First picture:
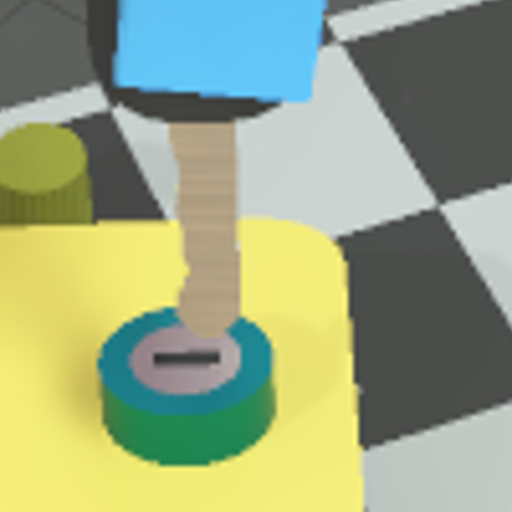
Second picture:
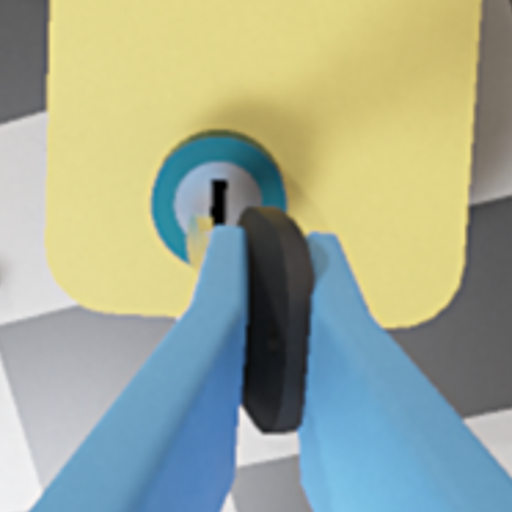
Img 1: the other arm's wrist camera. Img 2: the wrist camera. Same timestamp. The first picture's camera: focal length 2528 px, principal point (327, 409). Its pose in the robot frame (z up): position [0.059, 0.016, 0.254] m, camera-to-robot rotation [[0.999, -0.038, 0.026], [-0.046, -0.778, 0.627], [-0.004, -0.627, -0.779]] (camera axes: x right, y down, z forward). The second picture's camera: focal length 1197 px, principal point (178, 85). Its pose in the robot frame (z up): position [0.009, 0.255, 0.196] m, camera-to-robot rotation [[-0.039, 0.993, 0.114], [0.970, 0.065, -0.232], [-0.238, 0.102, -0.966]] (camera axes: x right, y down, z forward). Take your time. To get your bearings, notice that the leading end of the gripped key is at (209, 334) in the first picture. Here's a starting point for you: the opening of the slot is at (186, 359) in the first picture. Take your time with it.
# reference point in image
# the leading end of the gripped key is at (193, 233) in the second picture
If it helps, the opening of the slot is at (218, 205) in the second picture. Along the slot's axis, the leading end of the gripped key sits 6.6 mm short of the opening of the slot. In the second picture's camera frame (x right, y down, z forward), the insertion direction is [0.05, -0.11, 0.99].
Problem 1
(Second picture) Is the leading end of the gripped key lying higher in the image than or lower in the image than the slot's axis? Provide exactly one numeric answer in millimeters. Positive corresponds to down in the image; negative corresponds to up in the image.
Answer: 3.0
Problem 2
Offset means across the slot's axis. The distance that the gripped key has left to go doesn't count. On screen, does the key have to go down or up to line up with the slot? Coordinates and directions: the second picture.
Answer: Up
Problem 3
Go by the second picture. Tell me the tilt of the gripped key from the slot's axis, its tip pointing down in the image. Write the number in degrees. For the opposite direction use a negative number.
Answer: -1
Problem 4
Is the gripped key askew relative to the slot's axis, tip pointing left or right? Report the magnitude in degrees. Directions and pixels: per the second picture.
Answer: Left, 15°
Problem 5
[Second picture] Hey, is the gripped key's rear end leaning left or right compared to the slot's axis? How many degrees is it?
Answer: Right, 15°
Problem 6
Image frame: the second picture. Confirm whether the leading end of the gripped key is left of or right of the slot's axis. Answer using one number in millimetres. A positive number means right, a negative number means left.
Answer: -3.7
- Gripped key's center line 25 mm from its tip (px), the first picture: (203, 138)
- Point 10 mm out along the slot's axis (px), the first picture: (182, 295)
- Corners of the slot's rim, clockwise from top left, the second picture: (211, 178), (228, 179), (225, 231), (208, 230)
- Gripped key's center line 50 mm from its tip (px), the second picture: (292, 344)
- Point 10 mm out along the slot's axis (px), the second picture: (217, 219)
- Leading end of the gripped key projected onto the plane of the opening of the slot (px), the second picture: (195, 223)
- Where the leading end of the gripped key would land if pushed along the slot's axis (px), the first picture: (211, 376)
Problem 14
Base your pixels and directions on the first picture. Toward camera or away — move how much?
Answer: 3.7 mm away from the camera.
